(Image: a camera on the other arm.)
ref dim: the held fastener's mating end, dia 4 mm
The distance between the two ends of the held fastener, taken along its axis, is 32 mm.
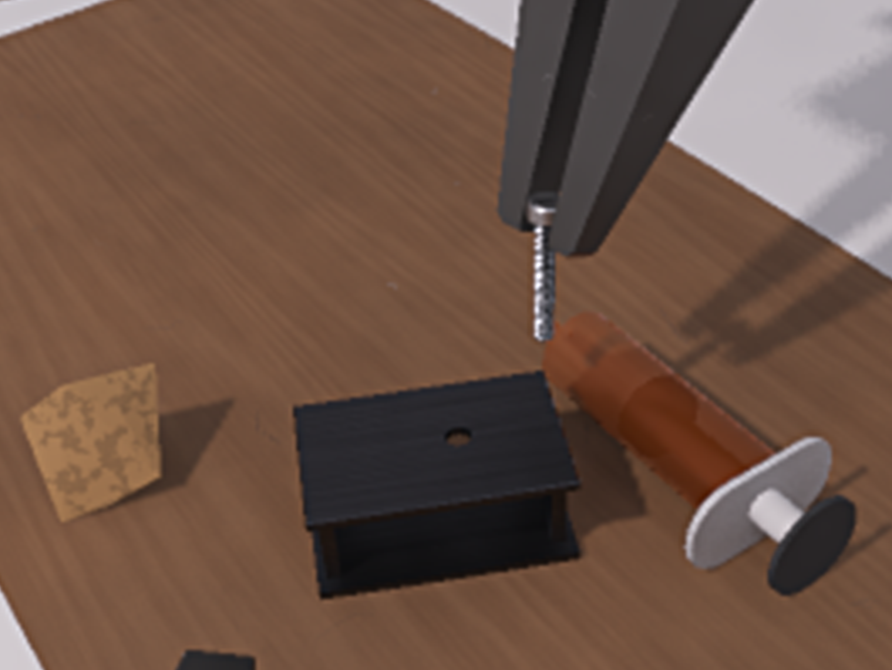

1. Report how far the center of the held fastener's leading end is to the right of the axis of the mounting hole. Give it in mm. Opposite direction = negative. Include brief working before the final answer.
Lower end at (544,336), mounting hole at (458,436)
Gap along the axis ≈ 11.0 mm
Pushed straight in, it lands at (544,377)
Its miss has a component of 89.2 px to the right
Scale that way ≈ 4.95 px/mm
Offset = 89.2 / 4.95 = 18.0 mm
So: 18.0
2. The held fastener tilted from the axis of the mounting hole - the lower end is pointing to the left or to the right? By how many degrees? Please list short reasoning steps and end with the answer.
Lower end at (544,336)
30 mm back along its center line: (547,208)
If it were straight, that would be at (541,211)
The difference has a component of 6.0 px to the right
At about 5.3 px/mm, that's 6.0 / 5.3 = 1.1 mm
Its top leans asin(1.1 / 30) = 2° that way, so its lower end points to the left
So: left, 2°
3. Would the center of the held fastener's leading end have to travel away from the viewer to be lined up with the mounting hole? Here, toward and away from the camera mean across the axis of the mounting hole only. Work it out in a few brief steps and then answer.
Lower end at (544,336), mounting hole at (458,436)
Gap along the axis ≈ 11.0 mm
Pushed straight in, it lands at (544,377)
Its miss has a component of 54.1 px away from the viewer
Scale that way ≈ 3.28 px/mm
Offset = 54.1 / 3.28 = 16.5 mm
So: no
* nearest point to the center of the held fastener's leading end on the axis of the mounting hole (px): (455,394)
